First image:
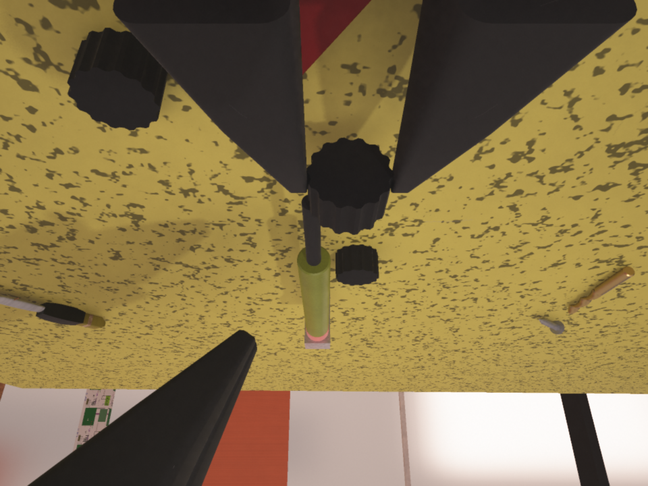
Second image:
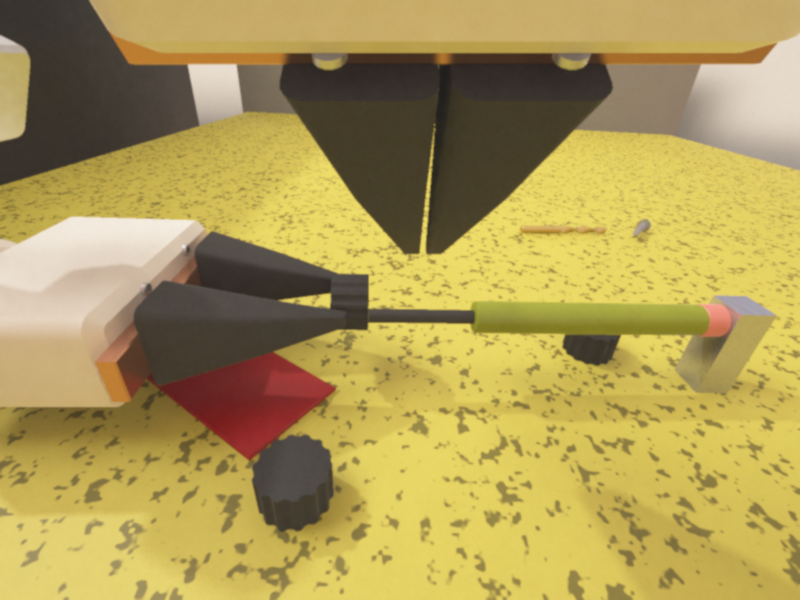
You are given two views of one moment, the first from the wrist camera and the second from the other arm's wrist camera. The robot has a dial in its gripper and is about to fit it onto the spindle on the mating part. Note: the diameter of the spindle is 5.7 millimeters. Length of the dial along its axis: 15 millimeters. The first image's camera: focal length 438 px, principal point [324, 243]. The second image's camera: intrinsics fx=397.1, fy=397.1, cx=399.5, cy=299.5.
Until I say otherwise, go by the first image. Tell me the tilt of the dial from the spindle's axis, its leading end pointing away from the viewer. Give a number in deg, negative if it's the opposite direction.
0

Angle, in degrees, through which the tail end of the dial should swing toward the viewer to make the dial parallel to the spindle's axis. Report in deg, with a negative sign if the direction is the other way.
0

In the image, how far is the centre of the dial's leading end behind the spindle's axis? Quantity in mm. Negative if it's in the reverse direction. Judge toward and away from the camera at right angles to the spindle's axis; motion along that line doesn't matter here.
0.8

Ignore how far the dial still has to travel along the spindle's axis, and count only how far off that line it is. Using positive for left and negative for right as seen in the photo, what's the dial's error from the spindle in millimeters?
-11.0 mm
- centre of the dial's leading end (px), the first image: [347, 200]
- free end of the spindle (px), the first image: [310, 202]
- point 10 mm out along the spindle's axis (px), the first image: [309, 183]
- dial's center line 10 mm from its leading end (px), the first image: [349, 181]
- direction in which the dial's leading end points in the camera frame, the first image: [0.00, 0.44, 0.90]
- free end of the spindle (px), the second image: [368, 315]
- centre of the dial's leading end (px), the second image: [368, 302]
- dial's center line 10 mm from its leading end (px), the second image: [344, 301]
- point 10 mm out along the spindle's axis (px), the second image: [342, 315]
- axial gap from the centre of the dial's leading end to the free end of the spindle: 0.1 mm
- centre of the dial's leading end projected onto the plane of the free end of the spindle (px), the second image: [368, 302]
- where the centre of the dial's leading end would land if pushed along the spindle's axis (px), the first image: [347, 200]

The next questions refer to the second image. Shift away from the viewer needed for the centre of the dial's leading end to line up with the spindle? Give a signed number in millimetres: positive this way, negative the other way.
-9.6

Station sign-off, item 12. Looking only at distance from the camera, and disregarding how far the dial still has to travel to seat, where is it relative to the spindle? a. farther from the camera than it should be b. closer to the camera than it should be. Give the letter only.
a
